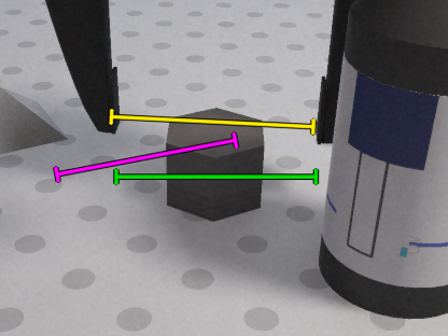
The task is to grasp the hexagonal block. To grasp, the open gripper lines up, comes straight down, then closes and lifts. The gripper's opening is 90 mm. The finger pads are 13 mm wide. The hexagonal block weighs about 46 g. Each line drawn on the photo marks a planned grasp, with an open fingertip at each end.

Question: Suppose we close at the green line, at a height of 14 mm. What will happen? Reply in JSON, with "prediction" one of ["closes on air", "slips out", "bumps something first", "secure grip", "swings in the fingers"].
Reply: {"prediction": "secure grip"}
